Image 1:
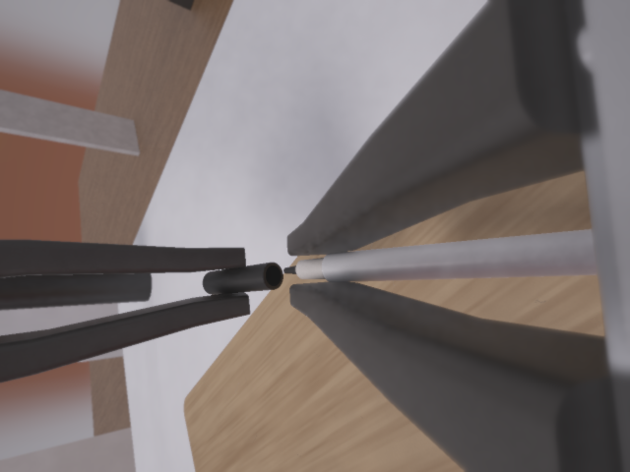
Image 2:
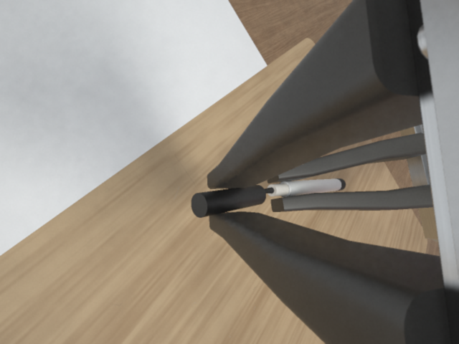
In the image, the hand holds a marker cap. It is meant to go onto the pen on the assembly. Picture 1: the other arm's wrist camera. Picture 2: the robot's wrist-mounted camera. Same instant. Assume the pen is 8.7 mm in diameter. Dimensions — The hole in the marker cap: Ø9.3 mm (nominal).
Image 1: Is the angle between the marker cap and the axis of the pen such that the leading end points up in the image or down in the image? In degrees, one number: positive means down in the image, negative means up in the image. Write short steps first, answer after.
Leading end at (273, 275)
30 mm back along its center line: (233, 280)
If it were straight, that would be at (232, 277)
The difference has a component of 2.8 px down in the image
At about 2.03 px/mm, that's 2.8 / 2.03 = 1.4 mm
Its back end leans asin(1.4 / 30) = 3° that way, so its leading end points up in the image
So: -3

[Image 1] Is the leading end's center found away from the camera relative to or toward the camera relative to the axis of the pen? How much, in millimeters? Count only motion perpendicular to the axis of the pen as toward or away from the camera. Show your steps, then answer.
Image 1: leading end at (273, 275), pen at (285, 270)
Image 2: leading end at (258, 194), pen at (262, 191)
Let g be the gap along the axis, d the offset away from image 1's camera, and s the offset downward in image 1
s ≈ 2.0 mm
In image 1 it looks 5.5 mm out along the axis: 0.7 g - 0.71 d + 0.01 s = 5.5
In image 2 it looks 2.9 mm out along the axis: 0.59 g + 0.8 d - 0.07 s = 2.9
Solving: g = 6.7 mm, d = -1.1 mm
So: Toward, 1.1 mm

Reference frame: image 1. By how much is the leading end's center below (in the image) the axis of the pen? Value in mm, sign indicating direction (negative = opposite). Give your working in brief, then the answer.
Leading end at (273, 275), pen at (285, 270)
Gap along the axis ≈ 6.6 mm
Pushed straight on, it lands at (284, 275)
Its miss has a component of 4.5 px down in the image
Scale that way ≈ 2.32 px/mm
Offset = 4.5 / 2.32 = 1.9 mm
So: 1.9
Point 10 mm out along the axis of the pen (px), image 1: (270, 271)
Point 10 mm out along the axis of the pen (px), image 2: (253, 192)
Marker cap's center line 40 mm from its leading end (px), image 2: (210, 203)
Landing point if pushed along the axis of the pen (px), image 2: (264, 193)

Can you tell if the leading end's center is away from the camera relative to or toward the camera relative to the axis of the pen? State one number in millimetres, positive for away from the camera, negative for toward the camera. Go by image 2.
-1.2

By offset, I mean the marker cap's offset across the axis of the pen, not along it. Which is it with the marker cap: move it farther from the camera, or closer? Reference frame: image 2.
Move it farther from the camera, 1.2 mm.
